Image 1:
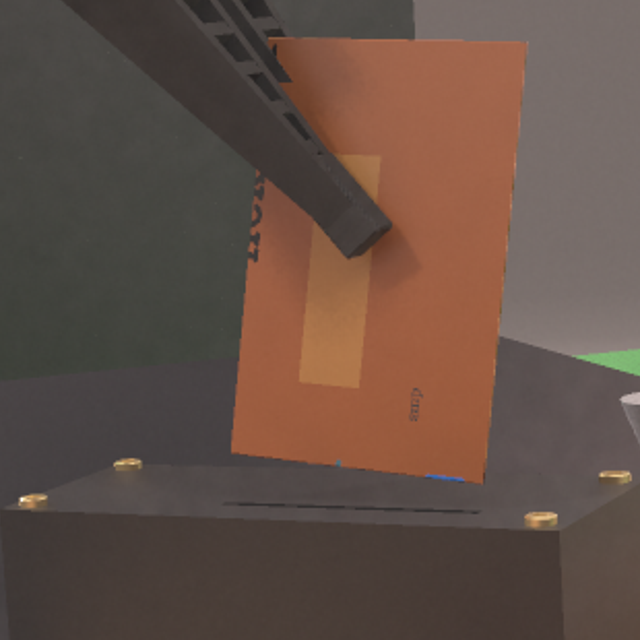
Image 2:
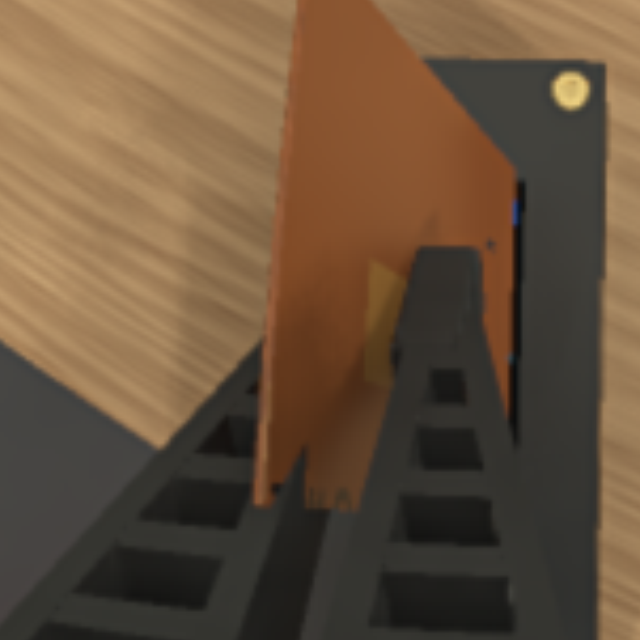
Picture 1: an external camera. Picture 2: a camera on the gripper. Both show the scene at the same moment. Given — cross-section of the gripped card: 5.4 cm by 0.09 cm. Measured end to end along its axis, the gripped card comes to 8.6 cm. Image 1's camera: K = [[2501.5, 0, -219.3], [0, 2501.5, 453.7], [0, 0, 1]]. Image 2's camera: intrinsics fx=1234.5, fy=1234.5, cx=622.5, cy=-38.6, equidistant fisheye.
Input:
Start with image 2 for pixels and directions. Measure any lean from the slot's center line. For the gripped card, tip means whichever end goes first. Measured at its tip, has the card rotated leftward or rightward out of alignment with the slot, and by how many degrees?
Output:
Rightward, 9°
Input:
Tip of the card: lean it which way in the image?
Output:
Left
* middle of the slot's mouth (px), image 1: (347, 507)
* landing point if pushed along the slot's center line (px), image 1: (355, 508)
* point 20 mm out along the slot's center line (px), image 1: (342, 410)
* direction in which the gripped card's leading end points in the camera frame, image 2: [0.15, 0.42, 0.89]
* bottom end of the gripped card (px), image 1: (353, 468)
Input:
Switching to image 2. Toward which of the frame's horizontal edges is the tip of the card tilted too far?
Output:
Toward the bottom edge
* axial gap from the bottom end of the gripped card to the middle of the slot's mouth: 8.2 mm
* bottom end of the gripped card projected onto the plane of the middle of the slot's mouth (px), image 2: (512, 340)
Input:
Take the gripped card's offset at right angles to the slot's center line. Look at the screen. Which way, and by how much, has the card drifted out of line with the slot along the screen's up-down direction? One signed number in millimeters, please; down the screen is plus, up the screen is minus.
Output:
-1.7 mm
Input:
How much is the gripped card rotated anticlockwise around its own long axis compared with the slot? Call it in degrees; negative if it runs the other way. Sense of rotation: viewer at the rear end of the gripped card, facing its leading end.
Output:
1
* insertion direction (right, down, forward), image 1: [0.09, 0.98, 0.16]
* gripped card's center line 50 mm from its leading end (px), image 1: (377, 220)
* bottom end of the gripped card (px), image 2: (507, 338)
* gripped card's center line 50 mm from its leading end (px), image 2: (404, 278)
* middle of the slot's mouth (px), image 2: (512, 350)
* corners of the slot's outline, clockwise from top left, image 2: (509, 180), (525, 181), (516, 522), (500, 521)
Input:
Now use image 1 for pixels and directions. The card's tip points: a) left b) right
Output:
a
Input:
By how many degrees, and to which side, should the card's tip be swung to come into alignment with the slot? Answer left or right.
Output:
9 degrees, right
